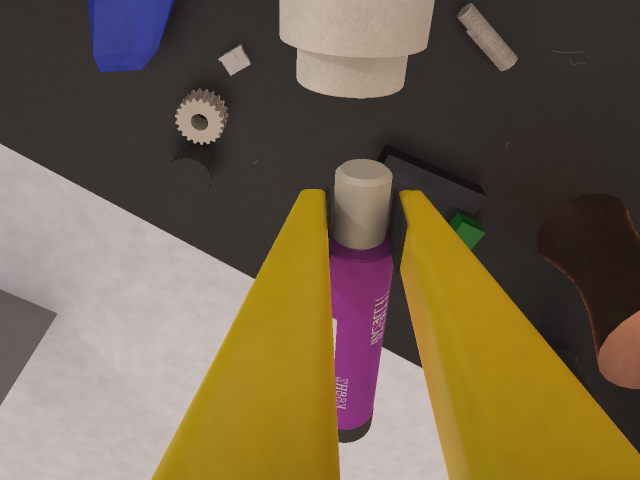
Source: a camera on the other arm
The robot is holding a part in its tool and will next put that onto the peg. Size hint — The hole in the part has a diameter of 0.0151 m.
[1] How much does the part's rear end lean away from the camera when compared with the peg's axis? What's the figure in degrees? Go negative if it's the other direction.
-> -1
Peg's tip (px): (364, 168)
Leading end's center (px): (350, 81)
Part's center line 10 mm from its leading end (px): (353, 34)
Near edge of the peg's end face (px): (363, 179)
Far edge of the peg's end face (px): (364, 159)
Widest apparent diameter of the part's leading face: 107 px
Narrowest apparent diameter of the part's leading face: 32 px
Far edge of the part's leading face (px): (351, 66)
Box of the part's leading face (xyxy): [296, 66, 403, 98]
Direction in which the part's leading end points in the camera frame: [-0.04, 0.81, 0.58]
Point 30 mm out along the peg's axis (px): (374, 44)
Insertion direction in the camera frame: [-0.03, 0.82, 0.57]

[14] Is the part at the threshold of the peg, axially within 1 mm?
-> No
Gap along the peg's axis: 21.9 mm
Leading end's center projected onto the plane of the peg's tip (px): (344, 167)
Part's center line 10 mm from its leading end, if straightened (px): (352, 34)
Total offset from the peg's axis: 5.0 mm
